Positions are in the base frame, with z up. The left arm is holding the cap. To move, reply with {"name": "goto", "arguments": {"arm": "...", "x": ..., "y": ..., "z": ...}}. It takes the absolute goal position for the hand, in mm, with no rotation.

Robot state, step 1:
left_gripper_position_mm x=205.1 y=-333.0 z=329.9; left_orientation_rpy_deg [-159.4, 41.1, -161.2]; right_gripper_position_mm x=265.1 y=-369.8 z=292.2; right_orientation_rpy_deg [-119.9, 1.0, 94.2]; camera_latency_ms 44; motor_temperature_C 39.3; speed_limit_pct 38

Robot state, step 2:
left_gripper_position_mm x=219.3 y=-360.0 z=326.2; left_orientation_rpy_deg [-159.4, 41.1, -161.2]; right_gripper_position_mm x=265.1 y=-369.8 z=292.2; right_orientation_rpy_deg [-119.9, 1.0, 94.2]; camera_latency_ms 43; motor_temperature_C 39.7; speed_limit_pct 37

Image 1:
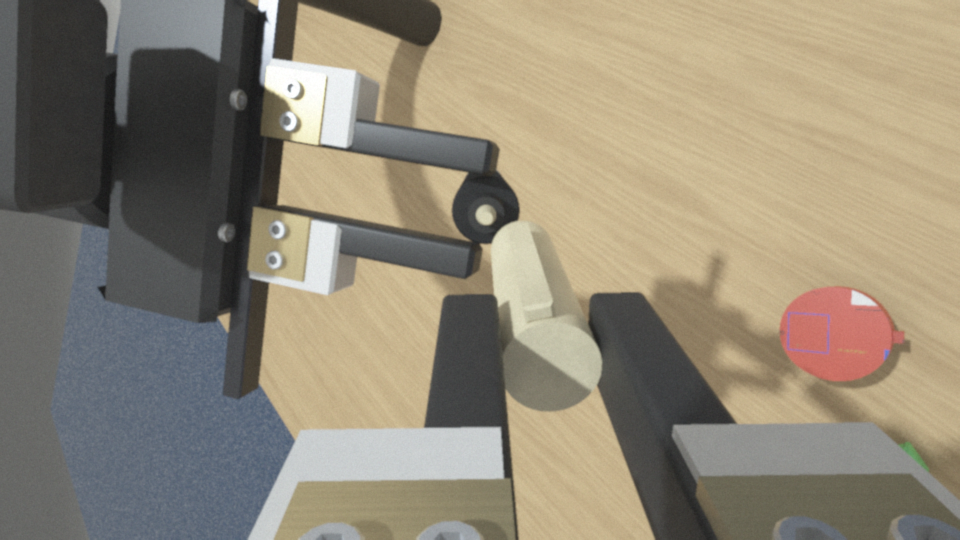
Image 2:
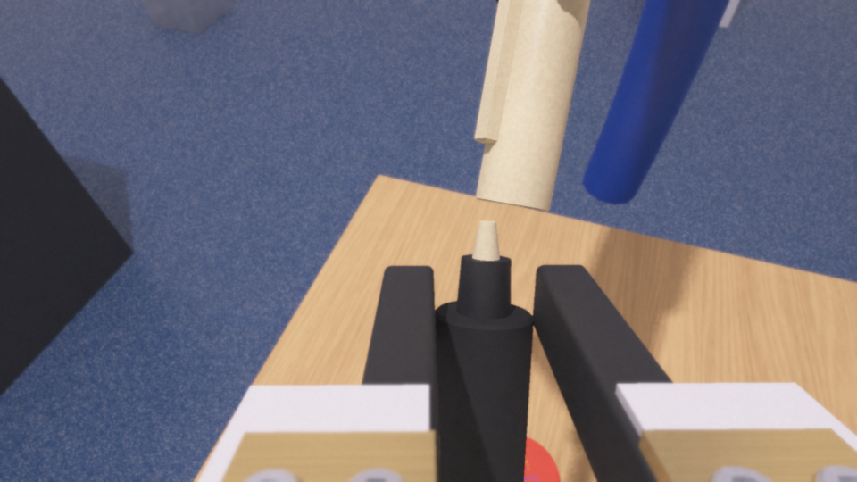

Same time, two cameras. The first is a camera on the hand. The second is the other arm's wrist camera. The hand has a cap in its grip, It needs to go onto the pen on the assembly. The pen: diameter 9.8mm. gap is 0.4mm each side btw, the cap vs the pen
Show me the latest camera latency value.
43 ms
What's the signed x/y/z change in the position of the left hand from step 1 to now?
x=14.2 y=-27.0 z=-3.7
